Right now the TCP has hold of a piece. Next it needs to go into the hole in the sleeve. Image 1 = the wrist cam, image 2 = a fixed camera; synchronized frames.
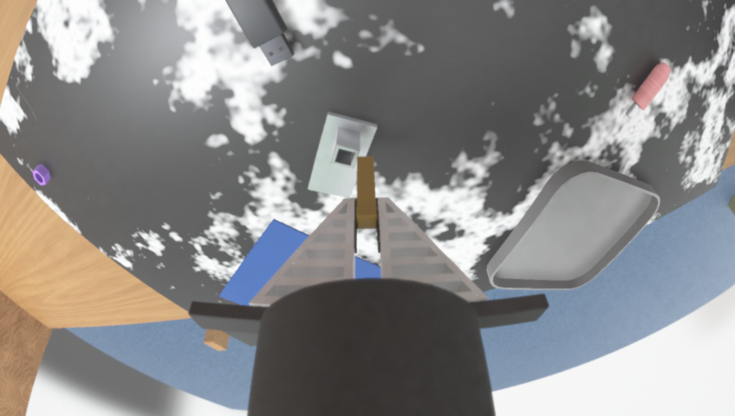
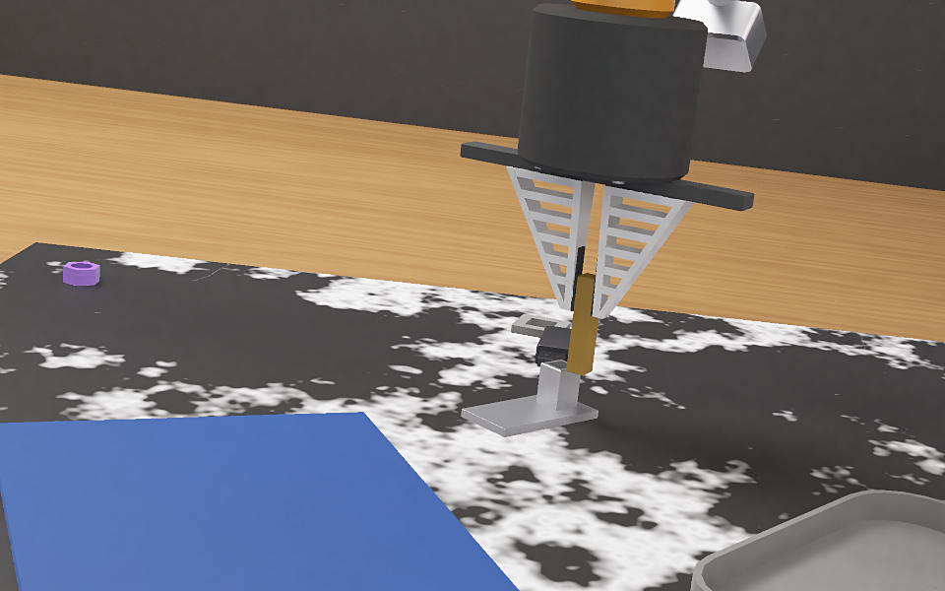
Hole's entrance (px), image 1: (344, 157)
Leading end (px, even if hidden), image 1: (365, 162)
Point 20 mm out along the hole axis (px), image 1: (343, 183)
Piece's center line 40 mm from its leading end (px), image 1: (366, 221)
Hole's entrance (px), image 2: (561, 364)
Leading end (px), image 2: (579, 371)
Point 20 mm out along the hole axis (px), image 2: (566, 319)
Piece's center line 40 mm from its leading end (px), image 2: (590, 278)
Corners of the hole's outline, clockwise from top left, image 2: (547, 363), (561, 360), (575, 366), (561, 369)
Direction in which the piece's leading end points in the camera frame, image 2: [-0.10, 0.96, 0.24]
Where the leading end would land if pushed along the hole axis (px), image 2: (579, 372)
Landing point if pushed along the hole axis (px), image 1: (365, 162)

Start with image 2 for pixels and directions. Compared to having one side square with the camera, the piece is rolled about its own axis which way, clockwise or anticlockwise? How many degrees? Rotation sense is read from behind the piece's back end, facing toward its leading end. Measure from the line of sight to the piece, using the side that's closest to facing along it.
Clockwise, 24°

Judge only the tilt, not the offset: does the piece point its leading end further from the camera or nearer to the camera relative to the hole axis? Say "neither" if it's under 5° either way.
neither

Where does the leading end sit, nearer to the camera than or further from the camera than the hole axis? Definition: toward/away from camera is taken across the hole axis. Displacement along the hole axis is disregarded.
Nearer

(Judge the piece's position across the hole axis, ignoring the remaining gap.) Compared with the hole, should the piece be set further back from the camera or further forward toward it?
Further back

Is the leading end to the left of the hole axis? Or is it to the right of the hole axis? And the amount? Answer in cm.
Right, 0.8 cm

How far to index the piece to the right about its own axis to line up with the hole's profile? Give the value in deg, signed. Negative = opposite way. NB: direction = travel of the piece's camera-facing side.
-19

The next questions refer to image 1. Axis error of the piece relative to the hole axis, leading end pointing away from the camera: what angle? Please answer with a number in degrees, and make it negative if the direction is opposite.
0
